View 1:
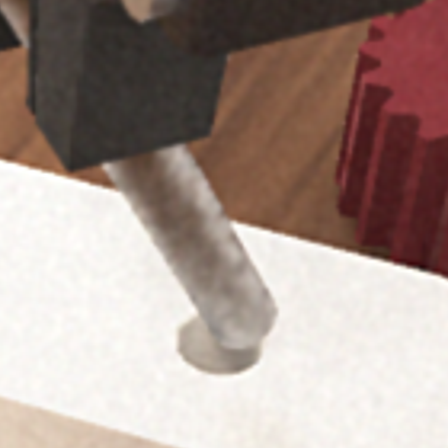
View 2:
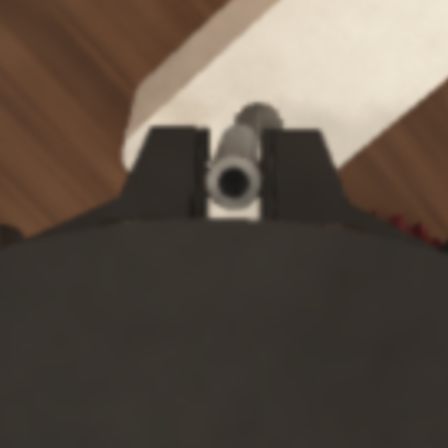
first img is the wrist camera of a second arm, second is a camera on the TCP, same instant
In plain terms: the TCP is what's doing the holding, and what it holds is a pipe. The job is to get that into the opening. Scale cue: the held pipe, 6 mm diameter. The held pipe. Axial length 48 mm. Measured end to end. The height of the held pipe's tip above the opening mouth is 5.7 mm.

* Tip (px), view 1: (243, 317)
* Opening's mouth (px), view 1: (220, 341)
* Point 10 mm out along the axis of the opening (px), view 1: (232, 257)
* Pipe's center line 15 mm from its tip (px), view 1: (184, 220)
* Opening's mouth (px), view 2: (257, 124)
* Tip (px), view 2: (238, 143)
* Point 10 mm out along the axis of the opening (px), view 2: (258, 159)
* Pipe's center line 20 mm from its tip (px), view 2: (236, 156)
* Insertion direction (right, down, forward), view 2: [0.00, -0.39, 0.92]
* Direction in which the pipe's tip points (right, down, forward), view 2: [0.00, 0.08, 1.00]
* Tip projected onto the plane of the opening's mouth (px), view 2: (238, 124)
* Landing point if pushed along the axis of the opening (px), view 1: (236, 364)
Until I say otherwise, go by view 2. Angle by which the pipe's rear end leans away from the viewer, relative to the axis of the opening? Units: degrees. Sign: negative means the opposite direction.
-28
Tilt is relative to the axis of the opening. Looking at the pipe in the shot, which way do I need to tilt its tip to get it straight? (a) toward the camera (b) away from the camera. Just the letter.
a
